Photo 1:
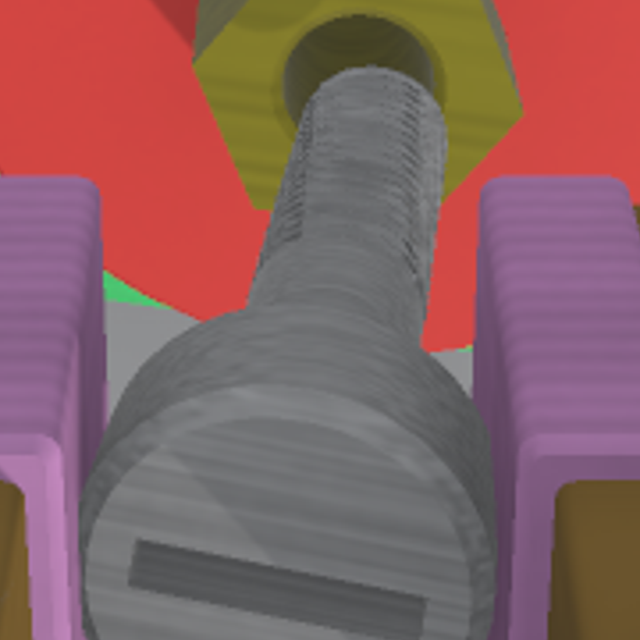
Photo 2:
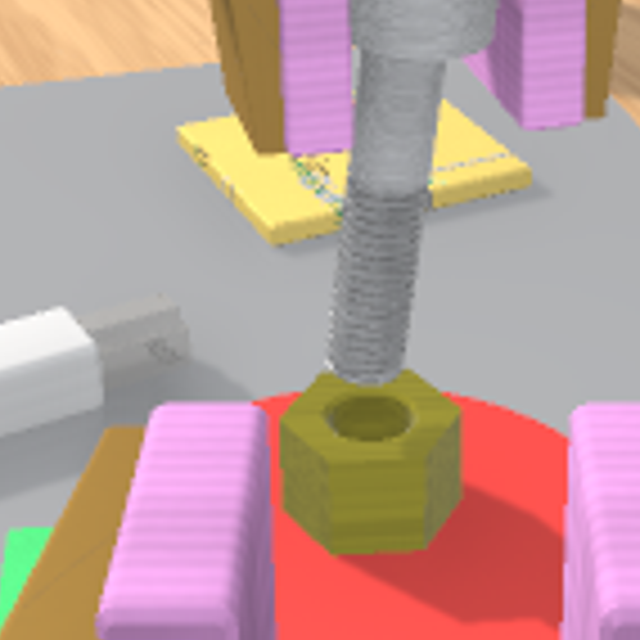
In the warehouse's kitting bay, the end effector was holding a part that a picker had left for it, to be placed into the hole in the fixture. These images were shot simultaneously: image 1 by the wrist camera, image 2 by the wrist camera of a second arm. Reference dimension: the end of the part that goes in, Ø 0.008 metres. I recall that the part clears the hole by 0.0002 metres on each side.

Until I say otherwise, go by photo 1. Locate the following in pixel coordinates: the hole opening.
(358, 90)
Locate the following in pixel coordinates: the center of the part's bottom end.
(373, 134)
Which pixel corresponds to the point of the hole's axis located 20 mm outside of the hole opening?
(370, 257)
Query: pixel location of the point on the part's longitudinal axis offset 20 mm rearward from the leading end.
(338, 298)
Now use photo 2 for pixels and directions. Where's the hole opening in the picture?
(370, 413)
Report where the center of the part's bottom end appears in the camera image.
(364, 364)
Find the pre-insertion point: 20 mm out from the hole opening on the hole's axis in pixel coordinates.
(368, 238)
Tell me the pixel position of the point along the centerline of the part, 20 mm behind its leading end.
(387, 187)
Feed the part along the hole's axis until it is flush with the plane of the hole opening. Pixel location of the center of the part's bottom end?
(364, 414)
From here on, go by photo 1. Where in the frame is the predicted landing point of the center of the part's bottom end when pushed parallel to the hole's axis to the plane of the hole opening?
(370, 90)
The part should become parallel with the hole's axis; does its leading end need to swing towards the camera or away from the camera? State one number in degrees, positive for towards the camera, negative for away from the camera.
3
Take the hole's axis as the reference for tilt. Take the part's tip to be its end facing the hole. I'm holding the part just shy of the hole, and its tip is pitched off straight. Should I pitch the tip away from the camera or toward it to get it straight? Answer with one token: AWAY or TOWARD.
TOWARD
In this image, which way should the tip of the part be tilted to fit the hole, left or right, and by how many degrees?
Left, 6 degrees
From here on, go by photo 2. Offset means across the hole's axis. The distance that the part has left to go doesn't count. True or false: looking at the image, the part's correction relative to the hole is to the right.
True
